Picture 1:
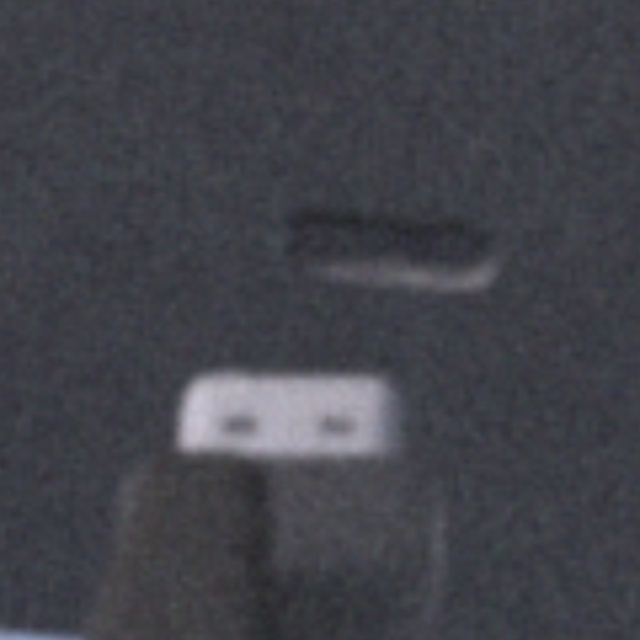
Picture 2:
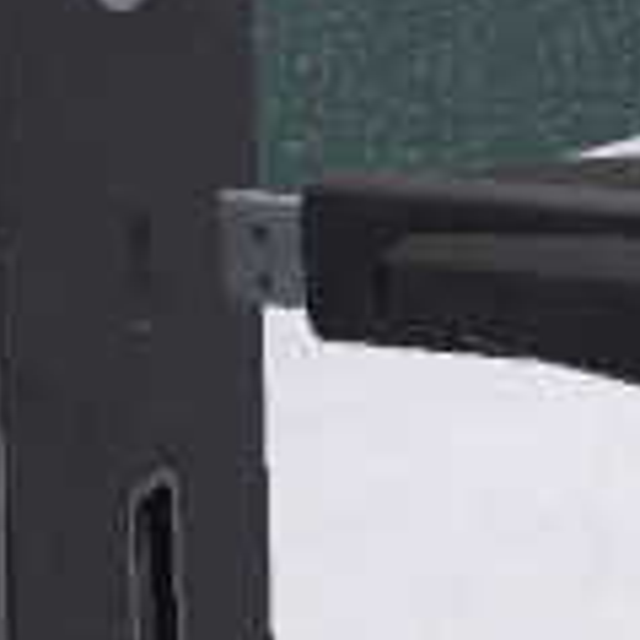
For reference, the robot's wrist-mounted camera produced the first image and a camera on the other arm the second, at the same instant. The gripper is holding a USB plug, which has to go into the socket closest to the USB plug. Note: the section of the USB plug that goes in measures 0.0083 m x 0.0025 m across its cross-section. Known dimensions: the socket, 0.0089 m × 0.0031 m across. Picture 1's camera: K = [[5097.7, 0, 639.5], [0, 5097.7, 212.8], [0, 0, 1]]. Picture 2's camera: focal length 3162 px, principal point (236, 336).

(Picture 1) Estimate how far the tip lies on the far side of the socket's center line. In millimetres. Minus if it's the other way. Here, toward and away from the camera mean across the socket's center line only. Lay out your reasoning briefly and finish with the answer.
Picture 1: tip at (294, 399), socket at (386, 249)
Picture 2: tip at (226, 247), socket at (141, 271)
Let g be the gap along the axis, d the offset away from picture 1's camera, and s the offset to the right in picture 1
s ≈ -3.1 mm
In picture 1 it looks 6.0 mm out along the axis: 0.58 g + 0.82 d + 0.01 s = 6.0
In picture 2 it looks 5.8 mm out along the axis: 0.91 g - 0.4 d + 0.14 s = 5.8
Solving: g = 7.7 mm, d = 1.9 mm
Final answer: +1.9
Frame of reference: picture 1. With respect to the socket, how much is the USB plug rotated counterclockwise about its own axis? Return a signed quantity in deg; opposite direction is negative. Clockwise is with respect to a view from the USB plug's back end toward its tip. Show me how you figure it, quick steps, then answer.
Across its tip, its midline runs from (188, 399) to (401, 400)
Matched to the socket, that would run from (188, 389) to (401, 410)
So it's rolled about 7° counterclockwise
Final answer: +7
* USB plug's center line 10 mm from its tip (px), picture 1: (277, 562)
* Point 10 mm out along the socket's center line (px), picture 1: (376, 402)
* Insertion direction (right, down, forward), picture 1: [0.00, -0.57, 0.82]
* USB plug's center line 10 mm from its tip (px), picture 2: (358, 258)
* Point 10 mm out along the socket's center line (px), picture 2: (268, 283)
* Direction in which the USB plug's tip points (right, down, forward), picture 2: [-0.91, -0.09, 0.39]
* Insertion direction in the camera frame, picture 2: [-0.91, -0.09, 0.40]
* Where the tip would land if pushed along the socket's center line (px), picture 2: (128, 237)
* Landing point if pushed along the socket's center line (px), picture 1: (305, 283)
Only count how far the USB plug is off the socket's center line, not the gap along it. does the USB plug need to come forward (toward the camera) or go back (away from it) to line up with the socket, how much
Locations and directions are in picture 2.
back, 2.8 mm
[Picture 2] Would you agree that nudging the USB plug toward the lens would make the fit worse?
Yes
